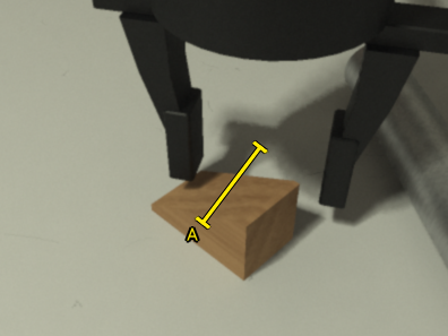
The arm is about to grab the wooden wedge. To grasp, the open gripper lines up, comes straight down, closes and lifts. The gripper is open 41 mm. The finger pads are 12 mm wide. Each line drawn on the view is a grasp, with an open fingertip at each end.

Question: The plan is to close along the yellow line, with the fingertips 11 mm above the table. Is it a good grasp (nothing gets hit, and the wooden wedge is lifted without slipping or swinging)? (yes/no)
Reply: no
